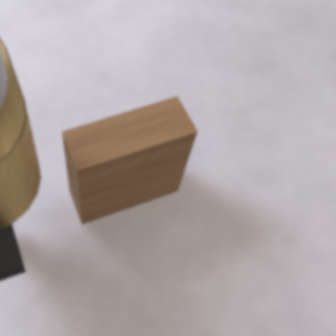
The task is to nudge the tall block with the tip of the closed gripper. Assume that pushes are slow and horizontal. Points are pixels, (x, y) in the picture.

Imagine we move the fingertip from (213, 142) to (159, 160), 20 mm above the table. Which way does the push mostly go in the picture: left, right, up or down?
left

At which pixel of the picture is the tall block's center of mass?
(126, 164)

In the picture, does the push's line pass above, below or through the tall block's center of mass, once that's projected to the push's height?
Through it

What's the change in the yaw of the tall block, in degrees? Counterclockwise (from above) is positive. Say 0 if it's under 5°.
0
